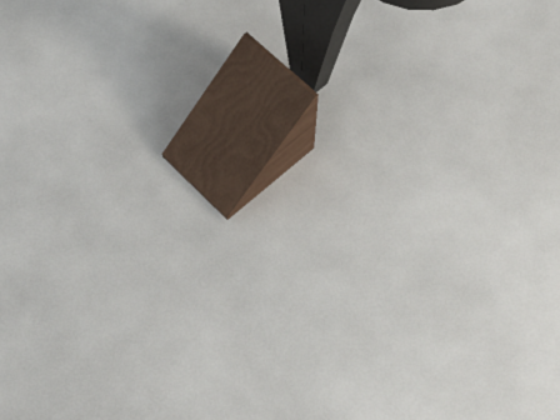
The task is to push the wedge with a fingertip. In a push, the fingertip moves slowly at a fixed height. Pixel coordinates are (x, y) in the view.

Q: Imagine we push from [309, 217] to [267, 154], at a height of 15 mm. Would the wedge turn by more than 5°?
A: No.
